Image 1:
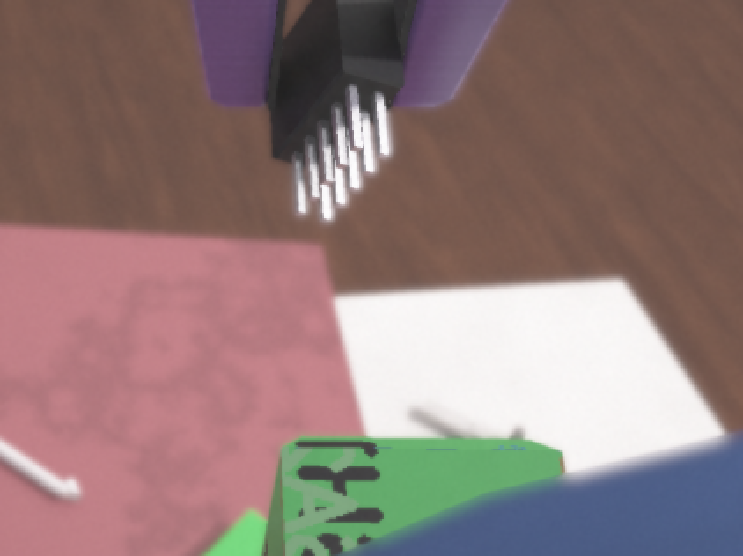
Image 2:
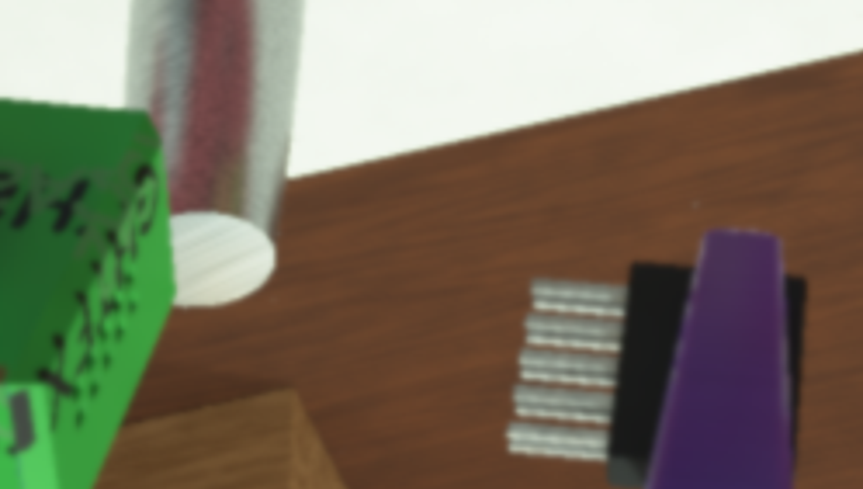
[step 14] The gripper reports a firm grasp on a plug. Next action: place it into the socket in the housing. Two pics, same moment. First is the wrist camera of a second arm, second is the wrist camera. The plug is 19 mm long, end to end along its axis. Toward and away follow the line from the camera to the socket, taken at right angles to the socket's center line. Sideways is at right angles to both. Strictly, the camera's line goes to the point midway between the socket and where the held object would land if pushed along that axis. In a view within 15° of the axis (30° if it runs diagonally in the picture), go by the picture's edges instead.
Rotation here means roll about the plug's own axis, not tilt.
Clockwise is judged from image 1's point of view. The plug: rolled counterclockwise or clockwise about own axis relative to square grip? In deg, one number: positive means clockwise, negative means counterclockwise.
22

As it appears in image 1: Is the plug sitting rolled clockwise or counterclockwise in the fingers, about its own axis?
Clockwise

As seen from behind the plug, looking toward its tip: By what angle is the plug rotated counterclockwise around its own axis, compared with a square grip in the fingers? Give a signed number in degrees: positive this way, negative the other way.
22

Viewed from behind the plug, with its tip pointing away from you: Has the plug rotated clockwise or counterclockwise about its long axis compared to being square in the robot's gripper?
Counterclockwise
